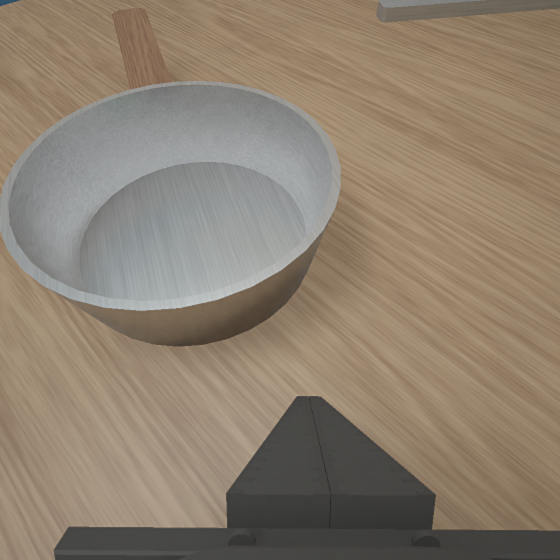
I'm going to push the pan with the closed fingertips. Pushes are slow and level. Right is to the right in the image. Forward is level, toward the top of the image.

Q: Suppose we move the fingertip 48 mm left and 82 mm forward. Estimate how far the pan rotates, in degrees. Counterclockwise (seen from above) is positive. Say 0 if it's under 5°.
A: 0

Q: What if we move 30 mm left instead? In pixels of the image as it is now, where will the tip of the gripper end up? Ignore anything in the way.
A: (224, 414)

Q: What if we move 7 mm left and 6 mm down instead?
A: (287, 419)

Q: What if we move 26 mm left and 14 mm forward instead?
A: (237, 375)
